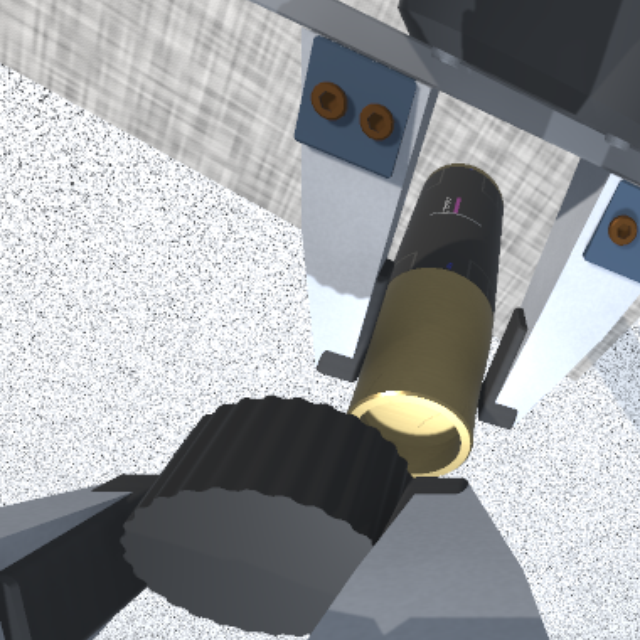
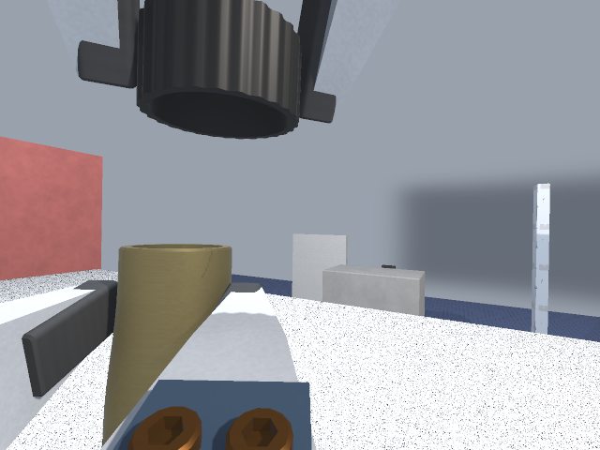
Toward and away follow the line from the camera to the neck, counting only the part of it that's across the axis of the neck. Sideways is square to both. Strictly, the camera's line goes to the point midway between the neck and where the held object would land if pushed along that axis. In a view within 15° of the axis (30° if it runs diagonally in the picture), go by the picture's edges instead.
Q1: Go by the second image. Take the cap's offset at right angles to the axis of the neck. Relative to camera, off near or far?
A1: Near

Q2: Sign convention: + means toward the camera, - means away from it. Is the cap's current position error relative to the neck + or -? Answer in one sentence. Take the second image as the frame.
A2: The error is +.

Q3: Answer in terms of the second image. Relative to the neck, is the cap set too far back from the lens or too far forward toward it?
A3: Too far forward toward the lens, 23.4 mm.

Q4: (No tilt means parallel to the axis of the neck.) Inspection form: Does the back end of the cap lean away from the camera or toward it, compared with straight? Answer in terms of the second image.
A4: The back end leans 3.2° toward the camera.

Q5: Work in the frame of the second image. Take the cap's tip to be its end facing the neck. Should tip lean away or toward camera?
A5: toward

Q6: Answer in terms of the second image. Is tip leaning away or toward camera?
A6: away

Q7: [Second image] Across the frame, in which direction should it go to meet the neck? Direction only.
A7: left

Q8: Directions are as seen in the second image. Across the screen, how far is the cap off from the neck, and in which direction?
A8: 10.0 mm to the right

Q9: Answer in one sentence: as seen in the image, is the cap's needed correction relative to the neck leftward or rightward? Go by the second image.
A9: Its needed correction is leftward.
